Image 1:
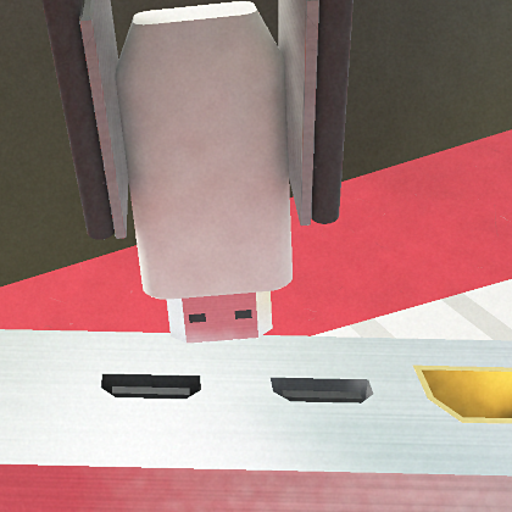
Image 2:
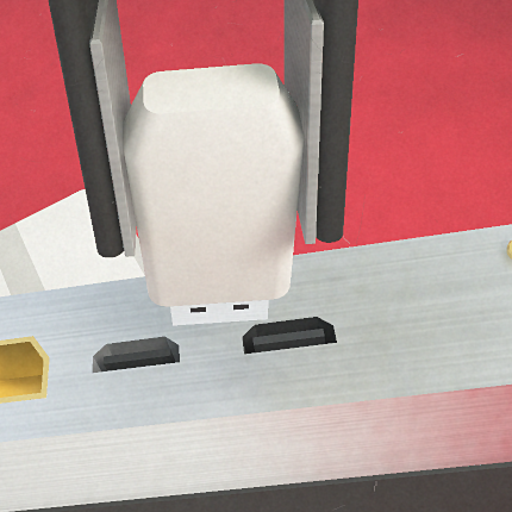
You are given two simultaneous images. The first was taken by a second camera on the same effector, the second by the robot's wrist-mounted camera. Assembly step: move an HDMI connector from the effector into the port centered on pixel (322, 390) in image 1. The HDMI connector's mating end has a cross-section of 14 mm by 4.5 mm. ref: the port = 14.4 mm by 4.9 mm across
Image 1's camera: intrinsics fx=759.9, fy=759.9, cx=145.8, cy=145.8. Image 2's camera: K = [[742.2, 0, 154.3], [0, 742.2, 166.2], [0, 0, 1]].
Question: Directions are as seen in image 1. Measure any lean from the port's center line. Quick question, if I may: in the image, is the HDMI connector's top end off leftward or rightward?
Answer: It is off 7° leftward.
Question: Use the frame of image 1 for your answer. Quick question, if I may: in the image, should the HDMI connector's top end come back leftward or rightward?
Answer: It should come back 7° rightward.
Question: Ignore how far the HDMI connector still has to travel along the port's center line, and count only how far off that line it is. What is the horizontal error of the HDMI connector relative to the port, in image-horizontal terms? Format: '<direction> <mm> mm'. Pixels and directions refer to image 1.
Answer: left 14.8 mm
